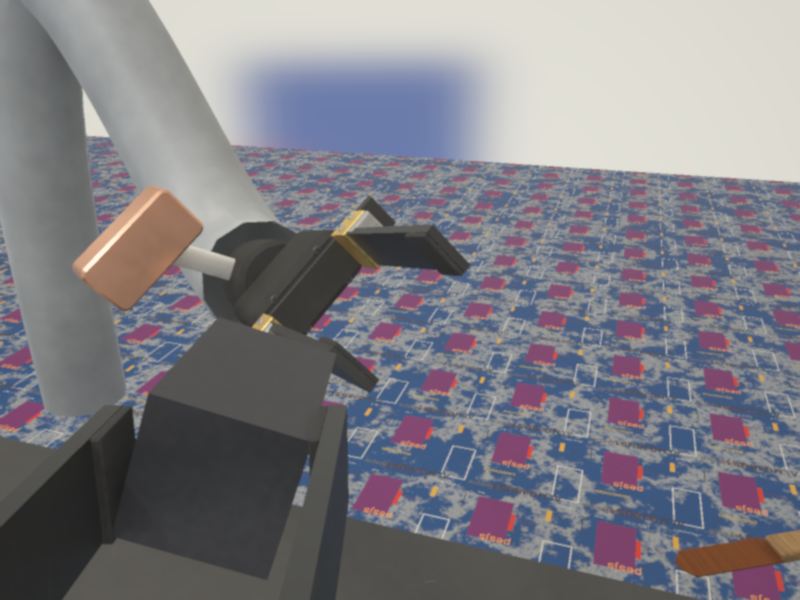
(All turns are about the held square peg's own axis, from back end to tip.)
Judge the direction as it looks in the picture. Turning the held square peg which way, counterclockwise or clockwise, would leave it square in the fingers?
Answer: counterclockwise

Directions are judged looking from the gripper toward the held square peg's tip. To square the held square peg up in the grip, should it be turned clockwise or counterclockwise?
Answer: counterclockwise
